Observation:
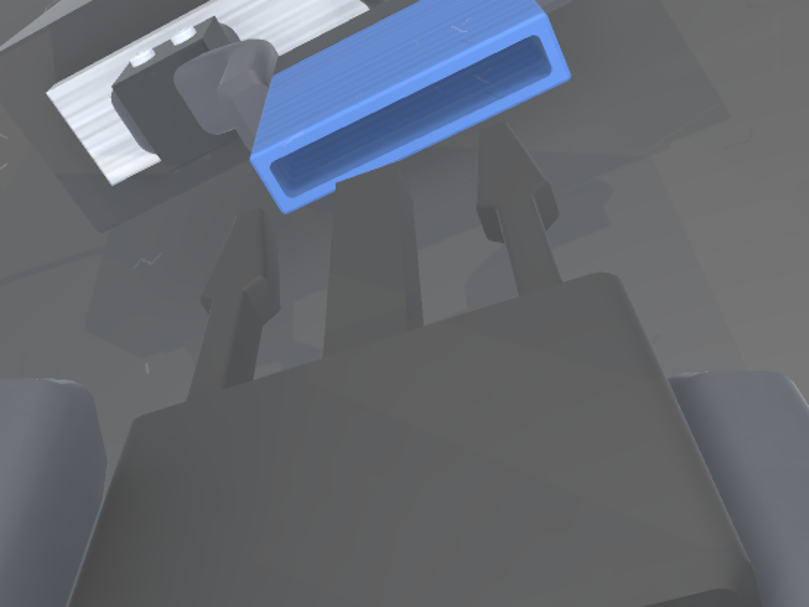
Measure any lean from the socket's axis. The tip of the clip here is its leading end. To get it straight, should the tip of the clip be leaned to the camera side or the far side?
Lean it 2.6° to the far side.
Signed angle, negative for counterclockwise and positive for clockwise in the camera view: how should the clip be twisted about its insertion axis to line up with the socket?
-5.6°
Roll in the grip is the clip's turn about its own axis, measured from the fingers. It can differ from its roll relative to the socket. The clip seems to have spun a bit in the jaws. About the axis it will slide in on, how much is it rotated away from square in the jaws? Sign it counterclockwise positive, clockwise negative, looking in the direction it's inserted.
20.7°
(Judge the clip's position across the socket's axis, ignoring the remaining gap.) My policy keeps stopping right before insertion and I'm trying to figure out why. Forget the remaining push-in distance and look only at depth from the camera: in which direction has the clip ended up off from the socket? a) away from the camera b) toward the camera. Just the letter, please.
a
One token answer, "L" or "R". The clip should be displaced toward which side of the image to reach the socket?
R
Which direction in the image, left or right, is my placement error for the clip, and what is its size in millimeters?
Left, 4 mm
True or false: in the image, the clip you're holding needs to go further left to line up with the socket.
False
